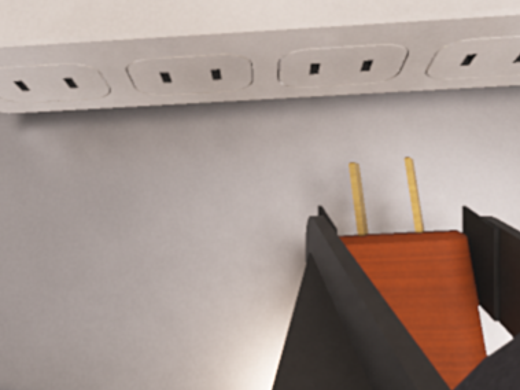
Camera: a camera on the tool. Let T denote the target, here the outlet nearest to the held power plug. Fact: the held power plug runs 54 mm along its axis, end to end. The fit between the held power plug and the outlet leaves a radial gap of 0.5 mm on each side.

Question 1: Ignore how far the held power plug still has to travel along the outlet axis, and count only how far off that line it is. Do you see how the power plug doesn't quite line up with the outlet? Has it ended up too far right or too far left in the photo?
It's ended up too far right.

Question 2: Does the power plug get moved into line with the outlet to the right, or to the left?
left

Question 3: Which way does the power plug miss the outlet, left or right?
right

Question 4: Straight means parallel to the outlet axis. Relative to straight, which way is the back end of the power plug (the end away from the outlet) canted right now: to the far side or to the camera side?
Far side

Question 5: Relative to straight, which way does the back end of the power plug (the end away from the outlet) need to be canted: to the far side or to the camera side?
Camera side

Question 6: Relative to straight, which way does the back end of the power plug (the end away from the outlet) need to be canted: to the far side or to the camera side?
Camera side

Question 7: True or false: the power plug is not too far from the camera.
False

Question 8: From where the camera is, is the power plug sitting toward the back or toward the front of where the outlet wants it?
back

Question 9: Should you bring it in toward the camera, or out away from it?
In toward the camera
